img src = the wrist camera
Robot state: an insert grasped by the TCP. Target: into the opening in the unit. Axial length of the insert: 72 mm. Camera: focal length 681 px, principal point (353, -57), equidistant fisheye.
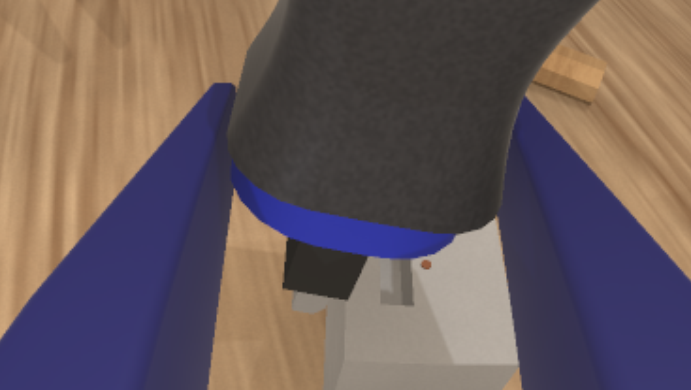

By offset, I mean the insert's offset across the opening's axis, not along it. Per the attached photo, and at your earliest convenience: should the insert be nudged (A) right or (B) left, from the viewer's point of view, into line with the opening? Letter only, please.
A
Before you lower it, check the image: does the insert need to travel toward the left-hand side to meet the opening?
No
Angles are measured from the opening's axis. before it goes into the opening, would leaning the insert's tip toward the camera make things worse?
yes
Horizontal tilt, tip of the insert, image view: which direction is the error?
Left
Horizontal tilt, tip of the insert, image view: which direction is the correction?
Right
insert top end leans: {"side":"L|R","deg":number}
{"side":"R","deg":6}
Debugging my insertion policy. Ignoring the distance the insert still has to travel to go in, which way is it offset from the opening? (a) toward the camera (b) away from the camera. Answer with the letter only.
a
